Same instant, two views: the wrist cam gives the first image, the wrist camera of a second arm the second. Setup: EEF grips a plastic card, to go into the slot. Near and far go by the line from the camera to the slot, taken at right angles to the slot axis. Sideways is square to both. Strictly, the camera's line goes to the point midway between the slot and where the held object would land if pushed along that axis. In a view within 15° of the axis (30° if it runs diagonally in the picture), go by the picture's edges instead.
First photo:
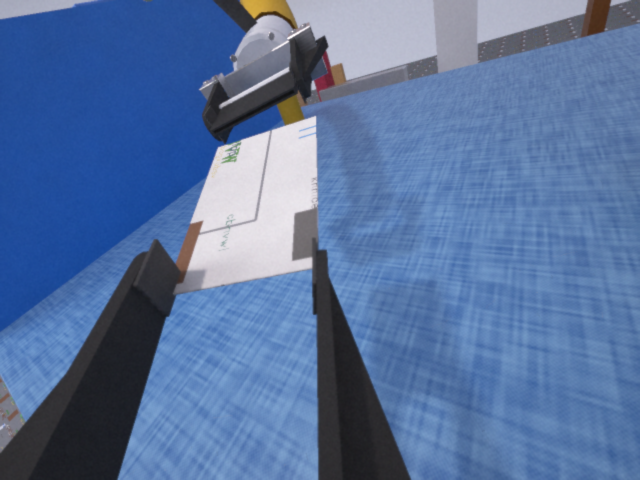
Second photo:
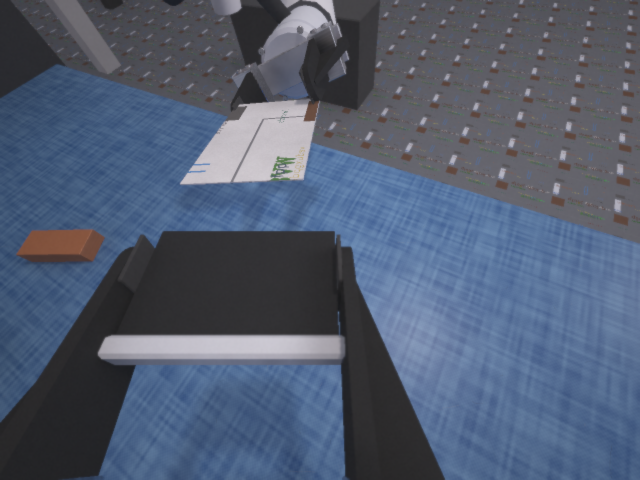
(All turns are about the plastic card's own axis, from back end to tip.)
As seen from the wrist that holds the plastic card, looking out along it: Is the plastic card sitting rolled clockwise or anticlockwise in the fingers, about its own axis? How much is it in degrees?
18 degrees anticlockwise
